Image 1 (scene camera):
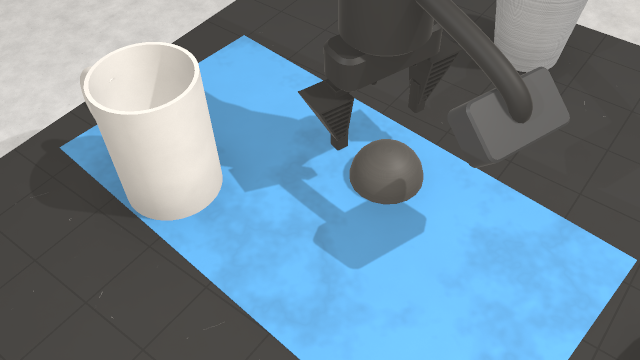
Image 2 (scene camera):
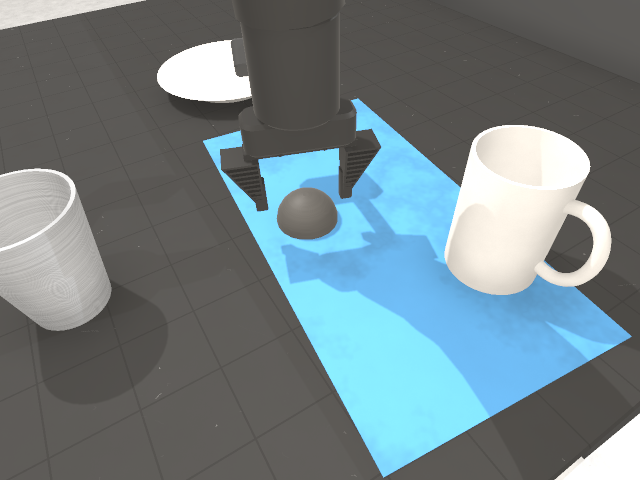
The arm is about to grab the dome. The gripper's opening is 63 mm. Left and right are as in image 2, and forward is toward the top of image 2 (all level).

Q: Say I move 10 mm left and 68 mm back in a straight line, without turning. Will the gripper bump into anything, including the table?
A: No
